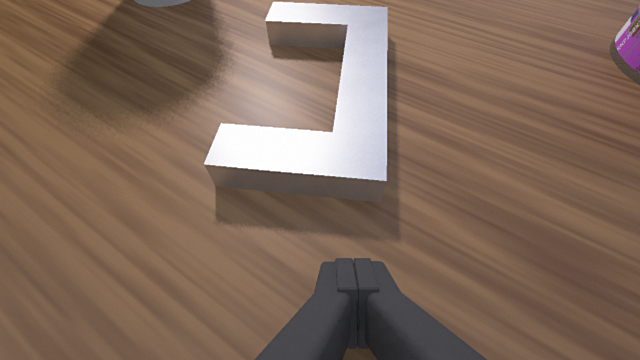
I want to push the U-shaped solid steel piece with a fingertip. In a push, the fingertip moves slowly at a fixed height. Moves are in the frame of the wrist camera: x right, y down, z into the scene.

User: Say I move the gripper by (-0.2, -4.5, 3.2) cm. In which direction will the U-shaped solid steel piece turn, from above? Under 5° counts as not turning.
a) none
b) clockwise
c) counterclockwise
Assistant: a

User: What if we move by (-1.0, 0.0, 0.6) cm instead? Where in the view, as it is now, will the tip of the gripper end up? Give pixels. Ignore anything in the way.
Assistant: (323, 279)
